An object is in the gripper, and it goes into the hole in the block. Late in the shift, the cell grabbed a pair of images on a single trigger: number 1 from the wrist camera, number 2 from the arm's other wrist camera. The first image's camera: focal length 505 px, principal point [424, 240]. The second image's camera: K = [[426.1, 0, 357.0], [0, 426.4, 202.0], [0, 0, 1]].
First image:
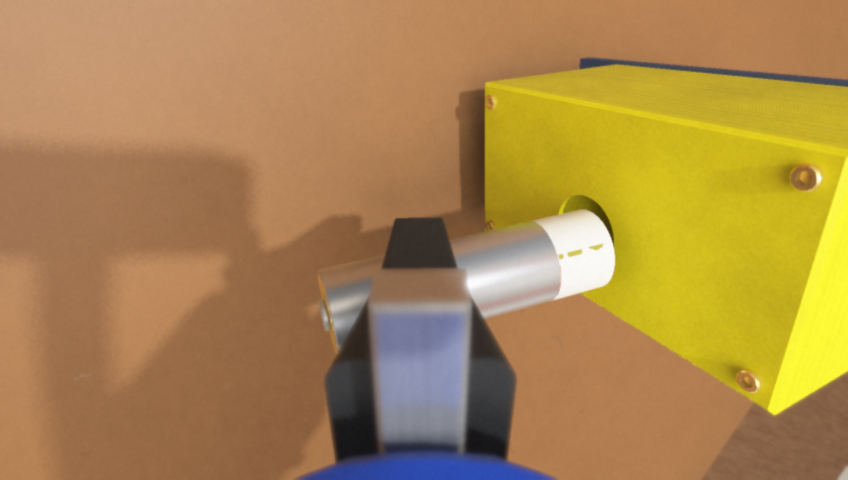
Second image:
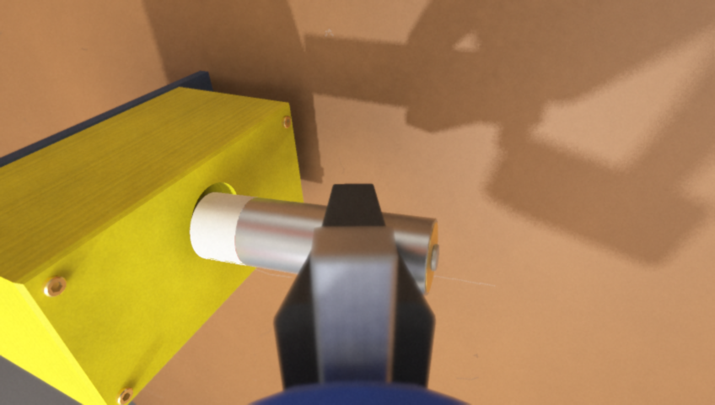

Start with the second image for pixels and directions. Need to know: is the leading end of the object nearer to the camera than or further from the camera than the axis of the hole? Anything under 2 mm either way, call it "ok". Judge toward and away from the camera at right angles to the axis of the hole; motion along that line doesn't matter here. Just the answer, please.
Nearer

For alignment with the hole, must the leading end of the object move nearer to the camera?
No

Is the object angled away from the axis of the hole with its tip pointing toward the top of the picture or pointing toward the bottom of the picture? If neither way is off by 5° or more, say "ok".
Down

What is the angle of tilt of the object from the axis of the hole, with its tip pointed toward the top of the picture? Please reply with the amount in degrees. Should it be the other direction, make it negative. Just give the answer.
-7

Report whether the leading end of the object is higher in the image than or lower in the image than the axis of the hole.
Lower

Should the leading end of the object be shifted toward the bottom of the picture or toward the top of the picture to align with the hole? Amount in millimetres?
3.8 mm up

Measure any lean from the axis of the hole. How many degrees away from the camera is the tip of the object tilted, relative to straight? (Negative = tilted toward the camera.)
-4°

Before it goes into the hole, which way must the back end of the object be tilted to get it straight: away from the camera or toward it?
The back end must be tilted 4° toward the camera.
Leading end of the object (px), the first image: [589, 248]
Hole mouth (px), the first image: [583, 233]
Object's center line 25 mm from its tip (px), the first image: [504, 269]
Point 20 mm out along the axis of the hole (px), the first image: [525, 251]
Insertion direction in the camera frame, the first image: [0.89, -0.24, 0.39]
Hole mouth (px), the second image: [216, 214]
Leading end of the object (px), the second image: [211, 225]
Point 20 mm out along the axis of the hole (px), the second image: [265, 228]
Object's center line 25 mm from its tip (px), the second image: [282, 235]
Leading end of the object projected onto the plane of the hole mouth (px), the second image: [202, 222]
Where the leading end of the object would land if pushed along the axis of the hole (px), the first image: [600, 244]

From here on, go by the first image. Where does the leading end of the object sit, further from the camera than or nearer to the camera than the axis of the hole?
Nearer

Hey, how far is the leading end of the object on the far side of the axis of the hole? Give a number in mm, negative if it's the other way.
-4.6
